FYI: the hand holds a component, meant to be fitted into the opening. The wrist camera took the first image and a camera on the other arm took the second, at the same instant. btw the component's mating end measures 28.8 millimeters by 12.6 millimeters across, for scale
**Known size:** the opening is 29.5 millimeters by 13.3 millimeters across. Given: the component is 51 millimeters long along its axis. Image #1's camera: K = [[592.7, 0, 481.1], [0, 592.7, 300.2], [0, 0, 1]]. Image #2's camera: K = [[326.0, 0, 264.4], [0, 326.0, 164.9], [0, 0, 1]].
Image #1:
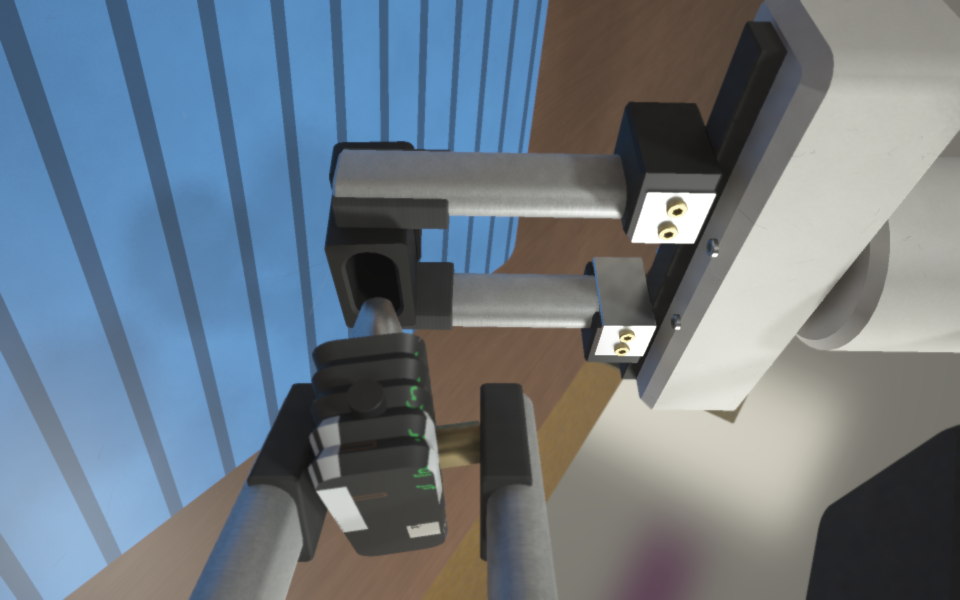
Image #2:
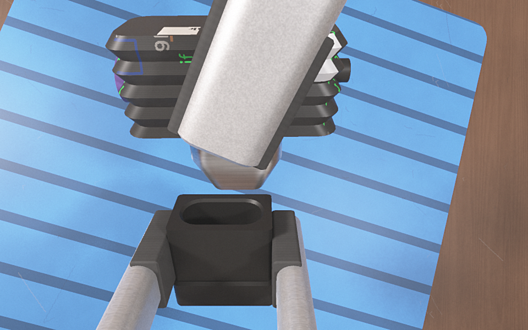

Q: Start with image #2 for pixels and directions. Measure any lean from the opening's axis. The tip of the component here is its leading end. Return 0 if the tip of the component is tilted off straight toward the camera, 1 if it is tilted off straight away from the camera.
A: 1

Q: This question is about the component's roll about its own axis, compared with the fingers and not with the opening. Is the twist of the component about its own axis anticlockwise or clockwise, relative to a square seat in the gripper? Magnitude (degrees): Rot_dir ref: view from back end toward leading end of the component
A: 0 deg

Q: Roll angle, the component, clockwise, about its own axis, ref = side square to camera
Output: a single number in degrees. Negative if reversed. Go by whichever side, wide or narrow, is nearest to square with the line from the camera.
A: 5

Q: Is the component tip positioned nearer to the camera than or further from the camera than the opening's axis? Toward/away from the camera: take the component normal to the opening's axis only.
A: nearer

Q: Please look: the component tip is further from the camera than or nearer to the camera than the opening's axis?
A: nearer
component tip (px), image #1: (379, 317)
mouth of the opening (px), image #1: (374, 289)
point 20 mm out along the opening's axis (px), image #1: (369, 349)
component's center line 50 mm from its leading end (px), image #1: (390, 513)
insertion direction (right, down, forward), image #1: [-0.05, -0.80, 0.60]
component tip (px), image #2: (238, 182)
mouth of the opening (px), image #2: (222, 210)
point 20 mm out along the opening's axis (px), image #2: (218, 165)
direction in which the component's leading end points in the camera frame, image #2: [0.00, 0.81, 0.59]
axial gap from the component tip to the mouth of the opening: 15 mm
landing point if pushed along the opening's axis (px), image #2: (240, 216)
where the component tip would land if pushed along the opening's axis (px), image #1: (382, 272)
